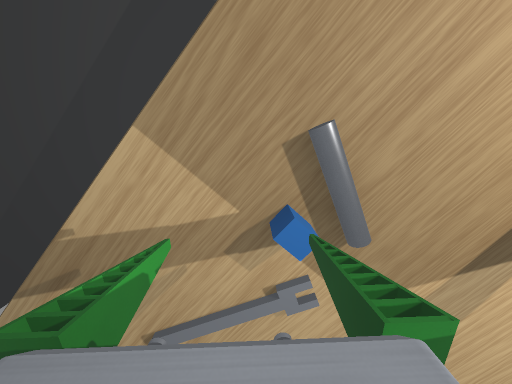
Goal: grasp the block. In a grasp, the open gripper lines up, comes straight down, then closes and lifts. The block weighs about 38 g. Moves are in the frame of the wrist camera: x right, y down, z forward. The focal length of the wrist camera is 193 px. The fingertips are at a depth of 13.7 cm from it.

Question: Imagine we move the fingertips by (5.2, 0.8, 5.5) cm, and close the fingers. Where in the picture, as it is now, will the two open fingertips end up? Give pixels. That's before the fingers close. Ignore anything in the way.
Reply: (248, 236) and (346, 233)

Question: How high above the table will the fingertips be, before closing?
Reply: 3.1 cm

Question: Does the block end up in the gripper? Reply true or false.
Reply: true
